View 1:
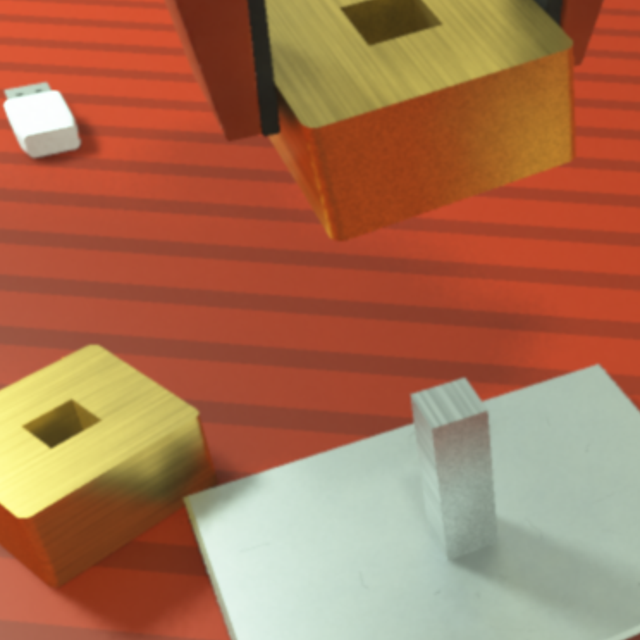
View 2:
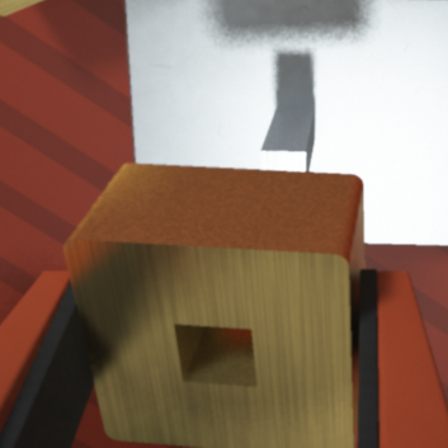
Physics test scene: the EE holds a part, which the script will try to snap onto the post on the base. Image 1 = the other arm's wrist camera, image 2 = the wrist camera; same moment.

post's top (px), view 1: x=448, y=402
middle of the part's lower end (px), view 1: x=409, y=129
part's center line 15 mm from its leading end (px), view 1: x=393, y=31
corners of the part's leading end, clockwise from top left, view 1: x=245, y=100, x=470, y=33, x=580, y=159, x=334, y=246
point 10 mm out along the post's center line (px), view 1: x=443, y=351
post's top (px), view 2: x=282, y=172
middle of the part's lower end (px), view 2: x=249, y=266
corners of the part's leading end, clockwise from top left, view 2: x=118, y=161, x=364, y=172, x=366, y=360, x=151, y=345
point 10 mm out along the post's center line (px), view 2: x=277, y=193
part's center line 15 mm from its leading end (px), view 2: x=221, y=342
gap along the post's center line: 44.7 mm
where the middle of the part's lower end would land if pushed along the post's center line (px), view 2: x=282, y=151
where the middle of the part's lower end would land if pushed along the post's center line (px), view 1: x=437, y=385
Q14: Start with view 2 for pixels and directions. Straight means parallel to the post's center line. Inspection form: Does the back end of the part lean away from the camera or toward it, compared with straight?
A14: The back end leans 10.4° away from the camera.
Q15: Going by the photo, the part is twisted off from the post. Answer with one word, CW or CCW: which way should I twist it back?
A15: CW
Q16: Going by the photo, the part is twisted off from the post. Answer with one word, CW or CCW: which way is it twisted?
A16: CCW
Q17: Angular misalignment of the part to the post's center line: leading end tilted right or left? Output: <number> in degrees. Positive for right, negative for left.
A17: +2.9
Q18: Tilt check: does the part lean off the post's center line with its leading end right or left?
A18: right
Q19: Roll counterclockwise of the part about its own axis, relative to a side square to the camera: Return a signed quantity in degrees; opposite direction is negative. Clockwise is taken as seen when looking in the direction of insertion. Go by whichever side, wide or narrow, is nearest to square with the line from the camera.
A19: +20.2
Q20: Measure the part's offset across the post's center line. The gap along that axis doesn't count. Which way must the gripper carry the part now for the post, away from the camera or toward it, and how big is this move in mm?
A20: Away from the camera, 4.7 mm.
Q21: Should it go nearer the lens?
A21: No
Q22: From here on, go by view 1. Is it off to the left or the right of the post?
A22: left
